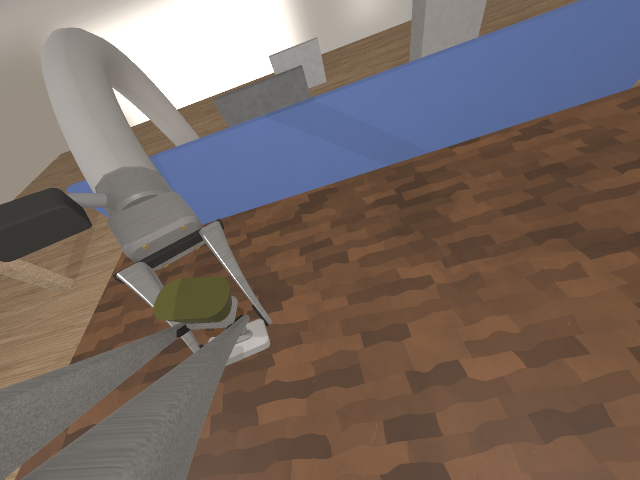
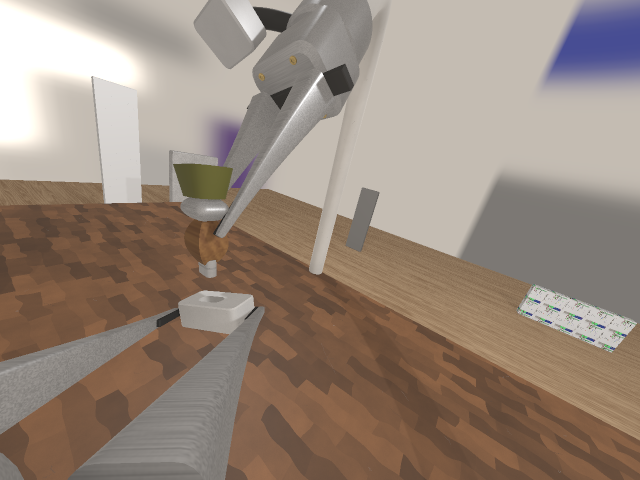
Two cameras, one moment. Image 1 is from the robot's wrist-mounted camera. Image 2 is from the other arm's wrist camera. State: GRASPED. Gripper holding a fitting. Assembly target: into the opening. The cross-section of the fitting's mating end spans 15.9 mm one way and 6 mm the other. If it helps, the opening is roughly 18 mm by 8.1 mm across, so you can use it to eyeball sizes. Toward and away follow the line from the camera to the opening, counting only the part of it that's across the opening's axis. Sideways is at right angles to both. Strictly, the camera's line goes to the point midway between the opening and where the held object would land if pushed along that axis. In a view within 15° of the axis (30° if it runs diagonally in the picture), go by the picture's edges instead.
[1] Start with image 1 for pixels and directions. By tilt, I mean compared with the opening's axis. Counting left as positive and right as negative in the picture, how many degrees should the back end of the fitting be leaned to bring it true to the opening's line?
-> -8°
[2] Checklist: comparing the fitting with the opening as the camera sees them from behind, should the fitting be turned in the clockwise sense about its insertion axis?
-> No
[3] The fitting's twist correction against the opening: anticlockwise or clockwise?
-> The twist correction is anticlockwise.
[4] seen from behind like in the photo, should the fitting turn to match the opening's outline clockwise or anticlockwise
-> anticlockwise
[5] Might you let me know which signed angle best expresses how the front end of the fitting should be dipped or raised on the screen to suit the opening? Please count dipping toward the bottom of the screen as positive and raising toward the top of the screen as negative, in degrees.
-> +3°
